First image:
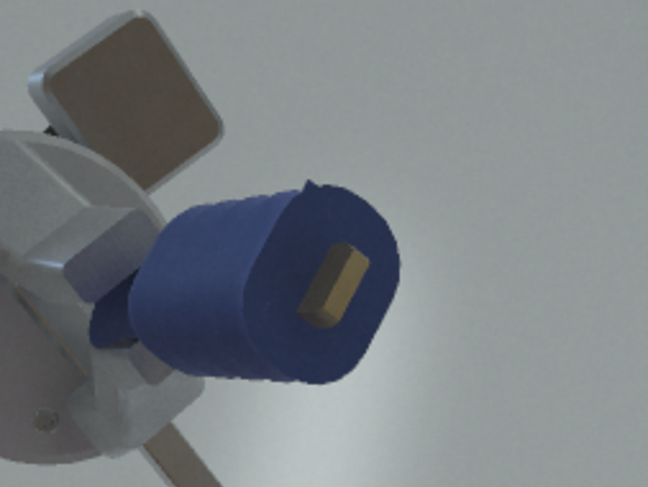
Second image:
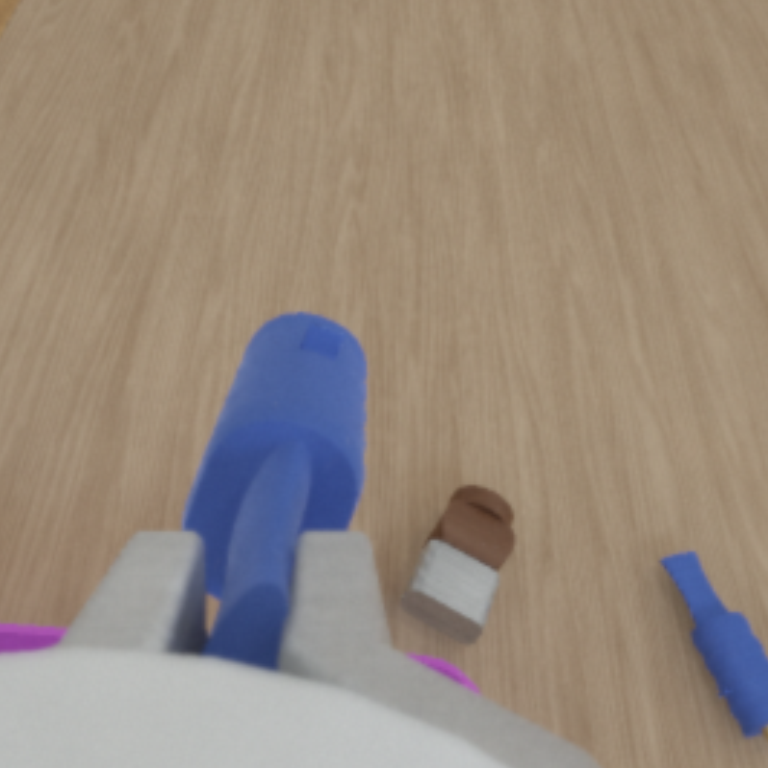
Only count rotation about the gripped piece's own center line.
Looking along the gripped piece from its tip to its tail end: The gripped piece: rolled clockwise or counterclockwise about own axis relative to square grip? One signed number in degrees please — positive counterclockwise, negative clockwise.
20.6
